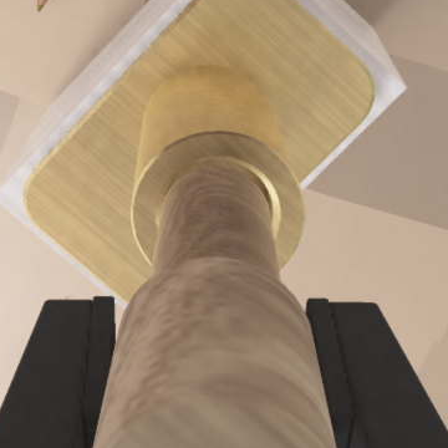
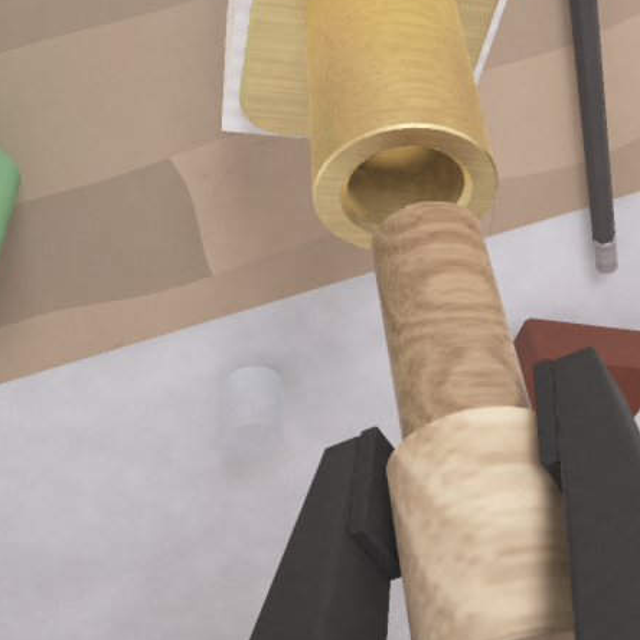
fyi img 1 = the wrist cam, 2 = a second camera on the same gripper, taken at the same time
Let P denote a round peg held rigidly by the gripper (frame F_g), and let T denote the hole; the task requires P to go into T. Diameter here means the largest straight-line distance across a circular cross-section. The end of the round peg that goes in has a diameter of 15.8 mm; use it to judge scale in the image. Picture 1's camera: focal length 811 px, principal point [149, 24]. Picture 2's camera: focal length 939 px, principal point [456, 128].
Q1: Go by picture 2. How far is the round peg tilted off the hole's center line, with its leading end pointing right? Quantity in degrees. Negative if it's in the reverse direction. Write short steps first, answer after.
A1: Leading end at [424, 229]
50 mm back along its center line: [502, 584]
If it were straight, that would be at [480, 590]
The difference has a component of 22.7 px right
At about 9.58 px/mm, that's 22.7 / 9.58 = 2.4 mm
Its back end leans asin(2.4 / 50) = 3° that way, so its leading end points left
Answer: -3

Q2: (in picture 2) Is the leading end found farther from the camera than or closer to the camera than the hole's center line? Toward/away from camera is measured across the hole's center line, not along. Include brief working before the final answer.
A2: Picture 2: leading end at [424, 229], hole at [406, 193]
Picture 1: leading end at [215, 212], hole at [217, 215]
Let g be the gap along the axis, d the offset away from picture 2's camera, and s the offset to the right in picture 2
s ≈ 1.7 mm
In picture 2 it looks 5.5 mm out along the axis: 0.73 g + 0.68 d - 0.01 s = 5.5
In picture 1 it looks -0.4 mm out along the axis: 0.41 g - 0.78 d - 0.47 s = -0.4
Solving: g = 5.4 mm, d = 2.3 mm
Answer: Farther

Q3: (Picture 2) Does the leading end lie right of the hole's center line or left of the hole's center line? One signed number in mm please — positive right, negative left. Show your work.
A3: Leading end at [424, 229], hole at [406, 193]
Gap along the axis ≈ 5.4 mm
Pushed straight in, it lands at [420, 202]
Its miss has a component of 11.8 px right
Scale that way ≈ 6.86 px/mm
Offset = 11.8 / 6.86 = 1.7 mm
Answer: 1.7

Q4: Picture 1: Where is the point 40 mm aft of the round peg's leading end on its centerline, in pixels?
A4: [214, 374]

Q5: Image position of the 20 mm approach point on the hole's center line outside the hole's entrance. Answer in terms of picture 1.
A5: [225, 279]

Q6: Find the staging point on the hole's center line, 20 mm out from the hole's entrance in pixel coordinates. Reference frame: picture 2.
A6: [422, 305]

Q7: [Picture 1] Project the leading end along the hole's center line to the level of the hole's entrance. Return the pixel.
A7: [213, 198]

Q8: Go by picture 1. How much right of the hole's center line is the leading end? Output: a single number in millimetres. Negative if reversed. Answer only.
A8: -0.3

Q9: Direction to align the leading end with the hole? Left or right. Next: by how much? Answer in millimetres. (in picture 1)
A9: Right, 0.3 mm
